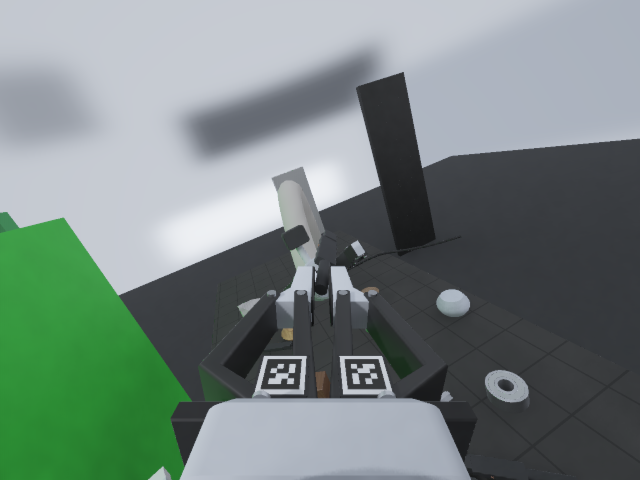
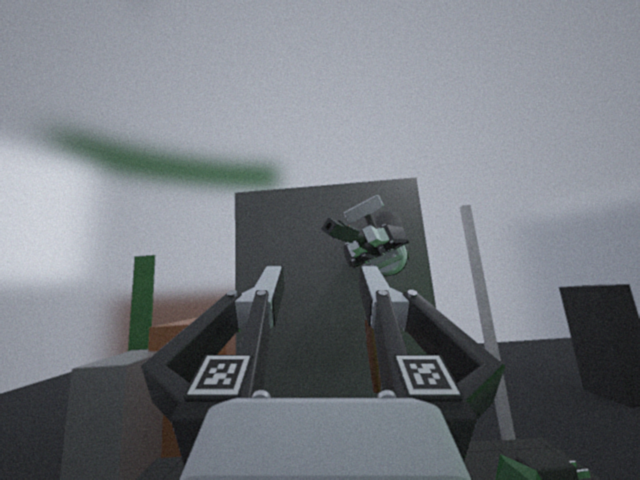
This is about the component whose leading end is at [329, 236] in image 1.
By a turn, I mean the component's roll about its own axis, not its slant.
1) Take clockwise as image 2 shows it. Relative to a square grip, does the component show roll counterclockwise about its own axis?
Yes
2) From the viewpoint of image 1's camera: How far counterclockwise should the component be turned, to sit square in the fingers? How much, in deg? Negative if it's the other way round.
28
